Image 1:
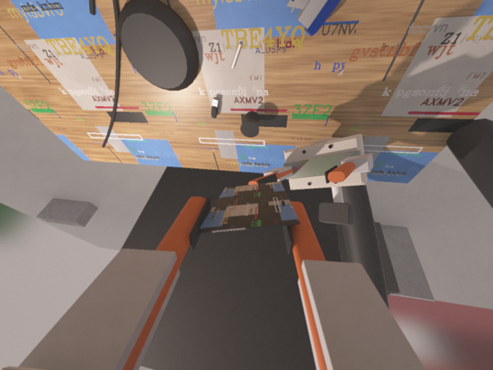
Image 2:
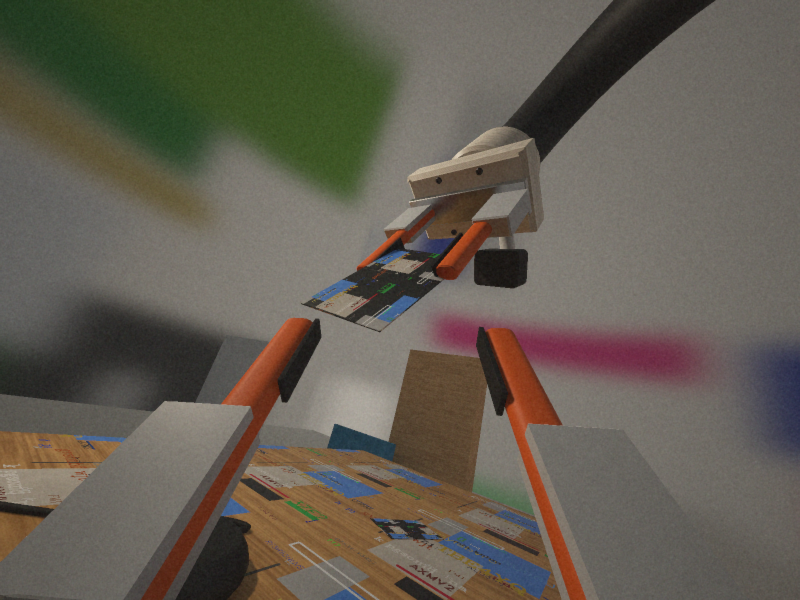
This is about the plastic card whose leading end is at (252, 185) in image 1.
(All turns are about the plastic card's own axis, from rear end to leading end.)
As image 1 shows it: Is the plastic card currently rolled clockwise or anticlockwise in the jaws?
anticlockwise

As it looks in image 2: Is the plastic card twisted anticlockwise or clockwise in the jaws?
clockwise

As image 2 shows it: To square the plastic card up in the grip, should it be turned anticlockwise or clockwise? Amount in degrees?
10° anticlockwise

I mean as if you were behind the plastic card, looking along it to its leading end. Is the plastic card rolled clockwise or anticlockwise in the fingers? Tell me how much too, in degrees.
10° anticlockwise
